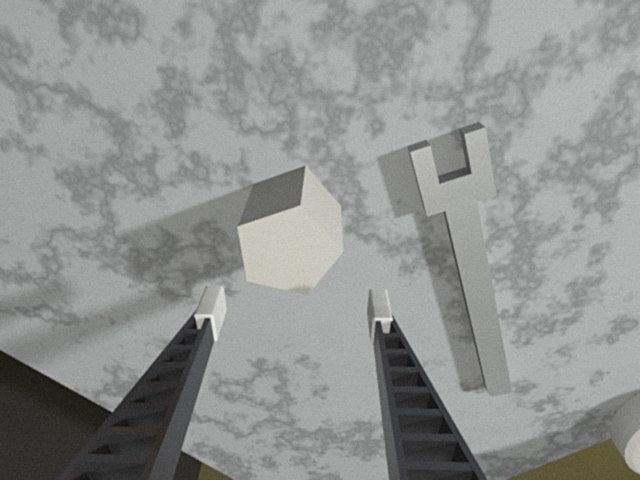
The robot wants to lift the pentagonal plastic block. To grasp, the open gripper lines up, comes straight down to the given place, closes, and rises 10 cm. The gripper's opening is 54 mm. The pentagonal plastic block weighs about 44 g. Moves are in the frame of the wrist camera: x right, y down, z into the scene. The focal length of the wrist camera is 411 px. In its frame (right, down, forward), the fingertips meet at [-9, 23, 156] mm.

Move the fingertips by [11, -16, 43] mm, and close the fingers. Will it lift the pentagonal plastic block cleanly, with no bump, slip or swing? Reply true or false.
false
